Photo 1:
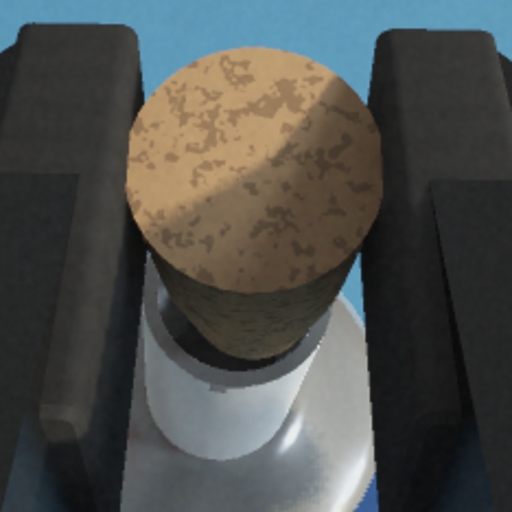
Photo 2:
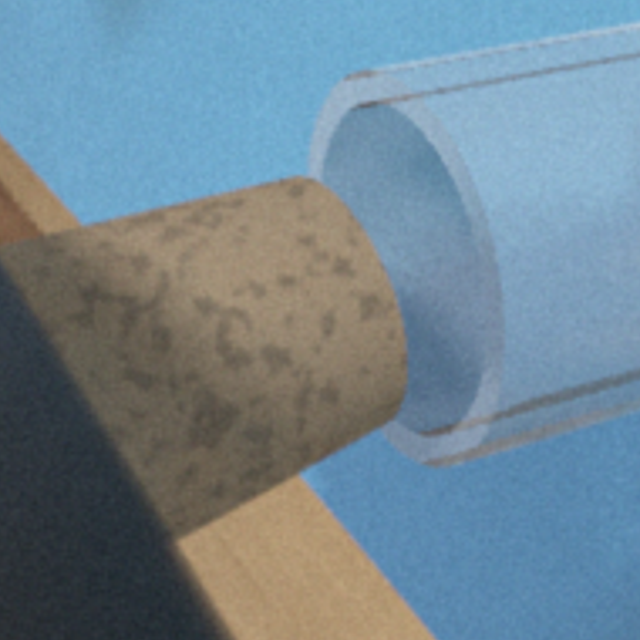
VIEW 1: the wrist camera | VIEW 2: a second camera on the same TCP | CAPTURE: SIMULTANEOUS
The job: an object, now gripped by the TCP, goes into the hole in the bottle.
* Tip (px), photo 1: (252, 294)
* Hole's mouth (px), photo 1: (238, 290)
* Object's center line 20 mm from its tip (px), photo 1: (253, 233)
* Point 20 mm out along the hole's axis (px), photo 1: (254, 208)
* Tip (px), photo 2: (334, 302)
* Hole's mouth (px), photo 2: (396, 270)
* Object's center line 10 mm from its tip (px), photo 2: (146, 375)
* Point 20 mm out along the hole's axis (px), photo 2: (12, 358)
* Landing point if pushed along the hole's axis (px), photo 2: (421, 281)
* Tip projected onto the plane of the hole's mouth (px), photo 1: (249, 310)

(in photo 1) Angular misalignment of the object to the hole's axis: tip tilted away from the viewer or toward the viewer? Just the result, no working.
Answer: Away

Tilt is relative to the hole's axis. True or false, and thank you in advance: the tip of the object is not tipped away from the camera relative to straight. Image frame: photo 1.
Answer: False

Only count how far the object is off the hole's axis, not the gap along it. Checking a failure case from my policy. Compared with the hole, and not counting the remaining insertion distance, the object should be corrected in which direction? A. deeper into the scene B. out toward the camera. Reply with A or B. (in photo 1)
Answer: A

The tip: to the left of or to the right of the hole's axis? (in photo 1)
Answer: Right

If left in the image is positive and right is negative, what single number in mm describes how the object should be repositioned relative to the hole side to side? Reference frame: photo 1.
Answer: +2 mm

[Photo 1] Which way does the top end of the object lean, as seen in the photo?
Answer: Left

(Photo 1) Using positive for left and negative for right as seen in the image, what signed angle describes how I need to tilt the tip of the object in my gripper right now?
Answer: 3°
